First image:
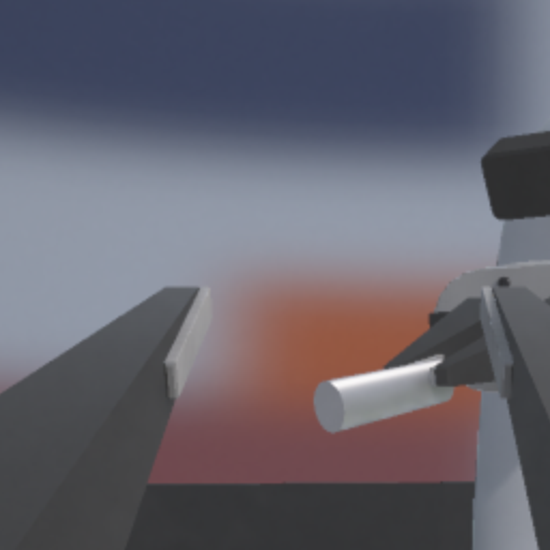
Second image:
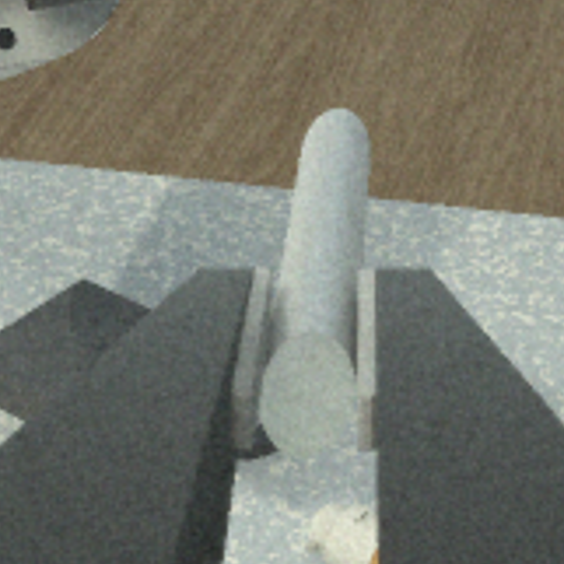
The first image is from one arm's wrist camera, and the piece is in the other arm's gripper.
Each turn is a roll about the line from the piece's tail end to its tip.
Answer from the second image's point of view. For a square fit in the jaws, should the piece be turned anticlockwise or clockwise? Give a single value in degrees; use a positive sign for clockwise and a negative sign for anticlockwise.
-9.3
